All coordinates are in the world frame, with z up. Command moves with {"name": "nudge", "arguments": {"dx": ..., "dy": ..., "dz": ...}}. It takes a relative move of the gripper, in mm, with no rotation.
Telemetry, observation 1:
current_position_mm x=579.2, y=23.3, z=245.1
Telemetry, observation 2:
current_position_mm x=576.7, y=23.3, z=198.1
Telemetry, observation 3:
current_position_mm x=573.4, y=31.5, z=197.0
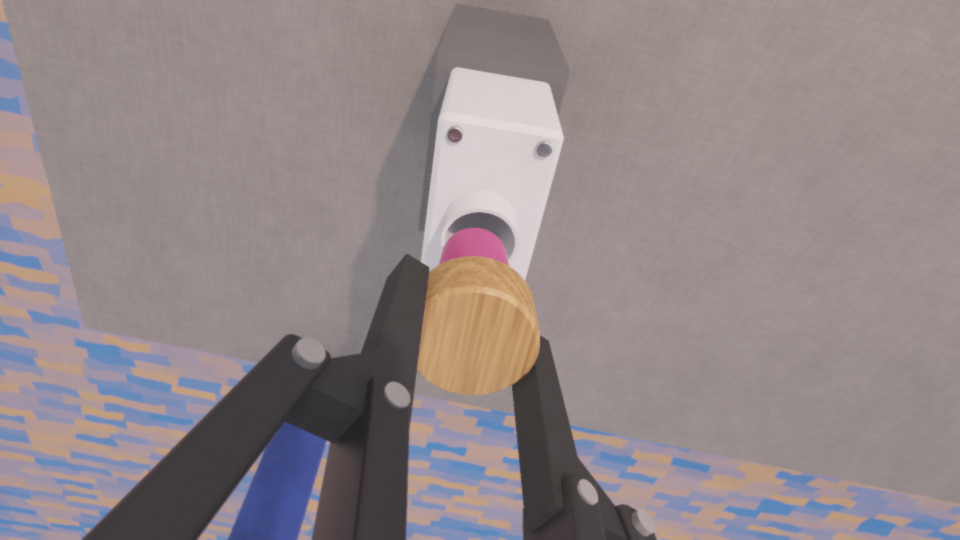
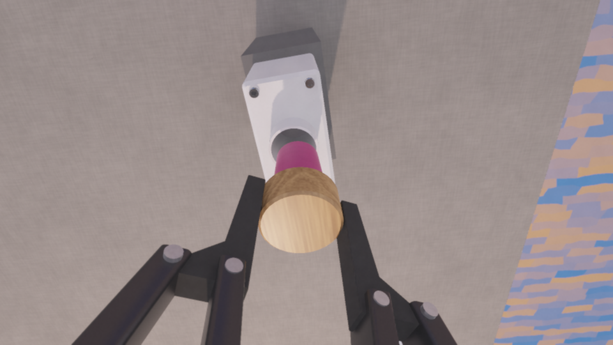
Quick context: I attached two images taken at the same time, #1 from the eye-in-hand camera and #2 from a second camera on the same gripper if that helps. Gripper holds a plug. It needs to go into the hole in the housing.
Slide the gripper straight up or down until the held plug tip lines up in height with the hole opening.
{"name": "nudge", "arguments": {"dx": 0.0, "dy": 0.0, "dz": -9.7}}
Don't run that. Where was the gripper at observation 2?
x=576.7, y=23.3, z=198.1
